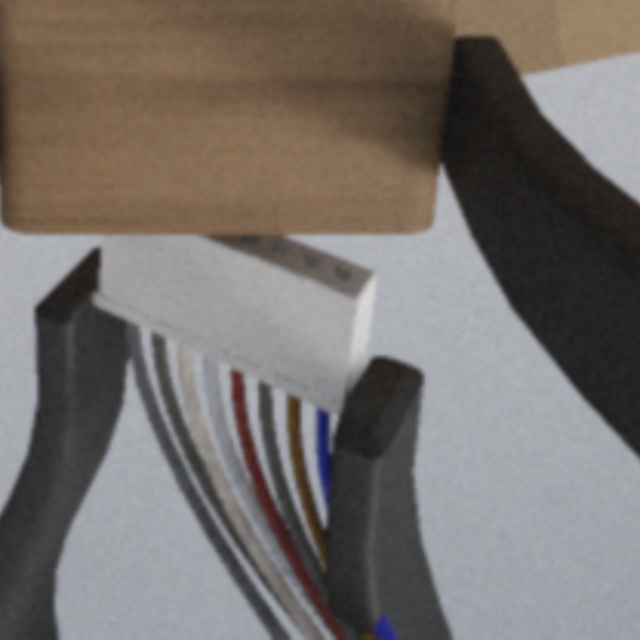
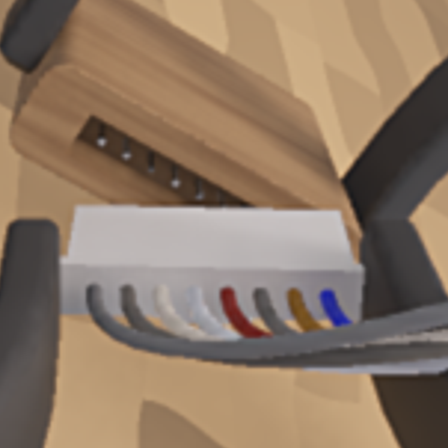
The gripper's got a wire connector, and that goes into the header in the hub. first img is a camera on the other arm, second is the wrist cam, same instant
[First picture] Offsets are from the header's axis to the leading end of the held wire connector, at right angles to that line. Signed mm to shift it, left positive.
3.1 mm

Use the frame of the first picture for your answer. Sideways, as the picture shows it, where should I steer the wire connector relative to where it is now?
Further left

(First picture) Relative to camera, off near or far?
Far

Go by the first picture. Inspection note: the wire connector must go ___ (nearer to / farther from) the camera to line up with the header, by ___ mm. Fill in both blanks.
Nearer to, 1.0 mm

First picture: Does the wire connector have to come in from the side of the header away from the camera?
Yes

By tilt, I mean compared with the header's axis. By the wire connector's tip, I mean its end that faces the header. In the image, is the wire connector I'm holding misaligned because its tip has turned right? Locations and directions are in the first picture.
Yes

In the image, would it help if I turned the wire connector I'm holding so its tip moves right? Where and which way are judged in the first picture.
No

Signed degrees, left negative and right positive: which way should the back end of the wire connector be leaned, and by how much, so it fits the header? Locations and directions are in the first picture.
+3°
